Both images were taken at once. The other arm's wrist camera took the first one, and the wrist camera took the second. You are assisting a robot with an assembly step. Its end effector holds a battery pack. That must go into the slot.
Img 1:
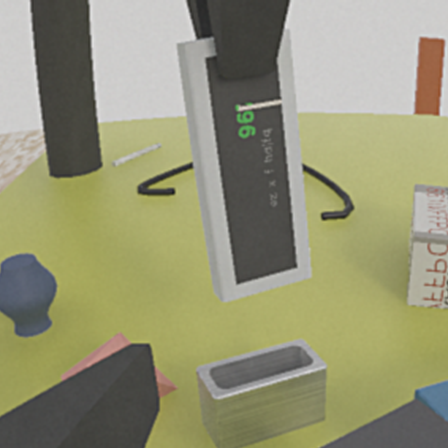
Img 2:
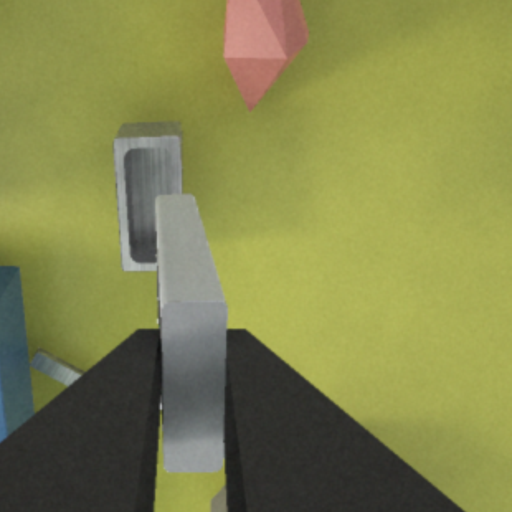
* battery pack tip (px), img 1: (262, 283)
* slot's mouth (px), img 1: (261, 366)
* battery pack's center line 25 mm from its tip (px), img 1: (254, 215)
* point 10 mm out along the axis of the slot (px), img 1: (260, 342)
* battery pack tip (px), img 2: (175, 253)
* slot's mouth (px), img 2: (149, 207)
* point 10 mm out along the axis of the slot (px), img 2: (147, 217)
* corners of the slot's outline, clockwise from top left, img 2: (123, 148), (170, 146), (174, 262), (130, 263)
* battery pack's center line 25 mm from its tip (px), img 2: (179, 281)
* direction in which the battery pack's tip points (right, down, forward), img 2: [0.00, -0.44, 0.90]
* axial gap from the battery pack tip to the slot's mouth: 27.5 mm
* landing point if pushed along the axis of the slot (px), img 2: (177, 223)
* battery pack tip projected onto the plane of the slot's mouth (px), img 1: (264, 350)
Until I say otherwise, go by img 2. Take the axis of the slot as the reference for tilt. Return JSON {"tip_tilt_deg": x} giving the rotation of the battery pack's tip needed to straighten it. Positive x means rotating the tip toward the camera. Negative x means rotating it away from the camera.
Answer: {"tip_tilt_deg": 5}
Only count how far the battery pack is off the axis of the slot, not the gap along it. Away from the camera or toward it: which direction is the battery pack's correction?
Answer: Toward the camera.
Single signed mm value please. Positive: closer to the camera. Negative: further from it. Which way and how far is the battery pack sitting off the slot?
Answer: -3.8
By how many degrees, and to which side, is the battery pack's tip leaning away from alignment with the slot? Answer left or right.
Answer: 3 degrees, left
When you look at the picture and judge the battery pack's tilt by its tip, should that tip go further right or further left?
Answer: The tip should go further right.
